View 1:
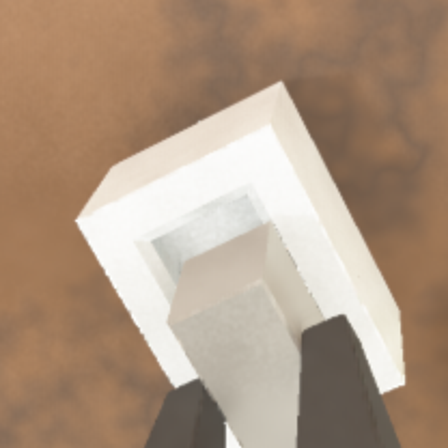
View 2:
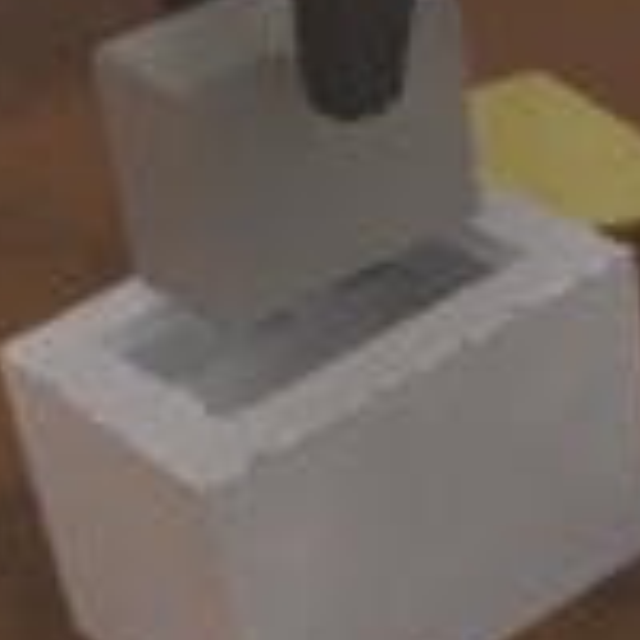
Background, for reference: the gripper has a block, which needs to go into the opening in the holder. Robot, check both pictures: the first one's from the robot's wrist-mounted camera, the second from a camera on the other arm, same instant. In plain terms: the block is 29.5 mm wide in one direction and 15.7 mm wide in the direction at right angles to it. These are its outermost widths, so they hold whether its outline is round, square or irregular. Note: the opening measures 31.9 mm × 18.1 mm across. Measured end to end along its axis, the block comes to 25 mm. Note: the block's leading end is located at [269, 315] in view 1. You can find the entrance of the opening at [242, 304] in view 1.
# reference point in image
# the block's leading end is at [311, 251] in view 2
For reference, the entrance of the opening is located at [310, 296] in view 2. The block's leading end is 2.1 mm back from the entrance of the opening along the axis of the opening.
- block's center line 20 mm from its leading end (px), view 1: [263, 369]
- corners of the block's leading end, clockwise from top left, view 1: [189, 261], [269, 223], [347, 367], [270, 401]
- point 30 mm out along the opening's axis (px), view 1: [225, 380]
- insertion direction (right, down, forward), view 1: [0.07, -0.38, 0.92]
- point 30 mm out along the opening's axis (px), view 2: [254, 8]
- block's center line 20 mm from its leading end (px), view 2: [281, 61]
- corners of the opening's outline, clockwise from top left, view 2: [120, 338], [386, 198], [501, 255], [227, 405]
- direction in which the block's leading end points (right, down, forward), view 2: [0.05, 0.80, 0.59]
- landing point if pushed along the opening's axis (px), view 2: [314, 270]
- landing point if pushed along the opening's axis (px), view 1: [270, 311]
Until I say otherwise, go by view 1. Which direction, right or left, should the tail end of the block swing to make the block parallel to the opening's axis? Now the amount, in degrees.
left, 1°
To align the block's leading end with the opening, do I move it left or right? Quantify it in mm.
left, 4.7 mm
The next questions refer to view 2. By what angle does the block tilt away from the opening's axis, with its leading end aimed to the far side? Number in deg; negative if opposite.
-1
